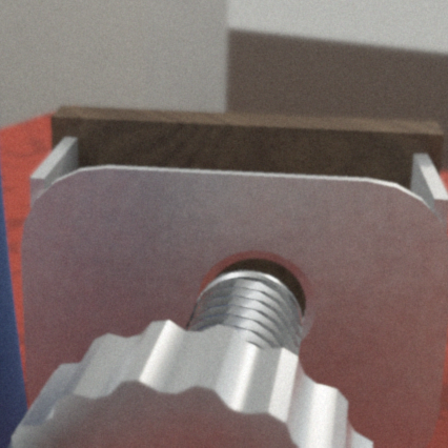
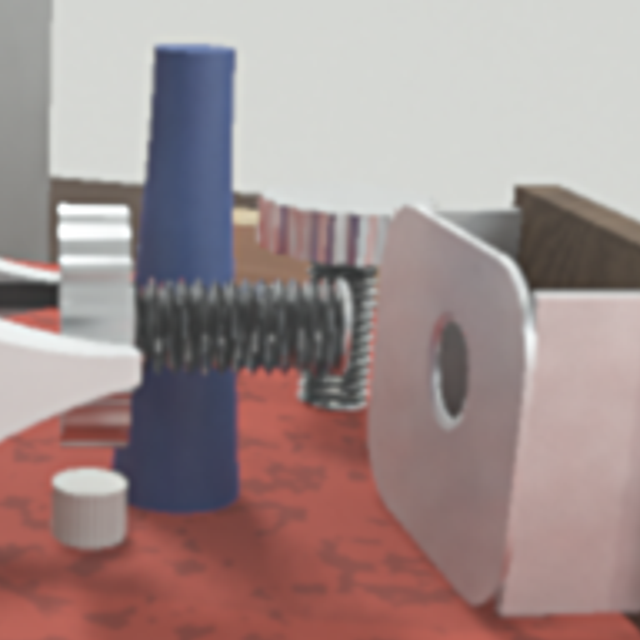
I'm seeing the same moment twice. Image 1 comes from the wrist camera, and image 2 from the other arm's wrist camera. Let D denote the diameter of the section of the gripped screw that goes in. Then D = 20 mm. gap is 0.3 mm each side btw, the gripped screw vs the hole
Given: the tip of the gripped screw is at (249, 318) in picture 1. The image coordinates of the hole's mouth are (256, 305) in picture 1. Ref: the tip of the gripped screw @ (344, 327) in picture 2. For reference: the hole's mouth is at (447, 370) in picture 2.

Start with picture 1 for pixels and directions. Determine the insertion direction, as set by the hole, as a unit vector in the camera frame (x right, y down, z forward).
[0.09, -0.28, 0.96]

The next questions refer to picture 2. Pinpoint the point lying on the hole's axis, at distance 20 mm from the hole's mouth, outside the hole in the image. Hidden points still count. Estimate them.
(354, 371)

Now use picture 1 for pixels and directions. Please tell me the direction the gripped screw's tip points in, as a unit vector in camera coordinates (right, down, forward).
[0.20, -0.29, 0.94]

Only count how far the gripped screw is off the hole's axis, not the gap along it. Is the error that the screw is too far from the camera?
No

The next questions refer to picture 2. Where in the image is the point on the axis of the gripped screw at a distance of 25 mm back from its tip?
(221, 327)

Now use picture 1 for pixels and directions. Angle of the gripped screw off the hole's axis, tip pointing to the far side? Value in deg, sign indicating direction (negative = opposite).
-1

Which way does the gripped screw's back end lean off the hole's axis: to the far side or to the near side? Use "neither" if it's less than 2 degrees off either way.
neither

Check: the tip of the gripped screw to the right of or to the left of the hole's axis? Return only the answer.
Left

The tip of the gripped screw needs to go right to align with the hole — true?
Yes

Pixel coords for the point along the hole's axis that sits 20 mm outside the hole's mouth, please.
(252, 356)

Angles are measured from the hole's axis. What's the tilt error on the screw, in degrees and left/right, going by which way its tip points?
6° right

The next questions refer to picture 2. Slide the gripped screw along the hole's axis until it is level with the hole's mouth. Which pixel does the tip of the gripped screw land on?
(450, 327)

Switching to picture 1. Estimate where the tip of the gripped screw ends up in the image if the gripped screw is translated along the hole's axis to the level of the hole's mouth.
(253, 265)

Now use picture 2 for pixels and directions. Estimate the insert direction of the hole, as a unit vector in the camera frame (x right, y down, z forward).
[0.99, -0.02, 0.15]
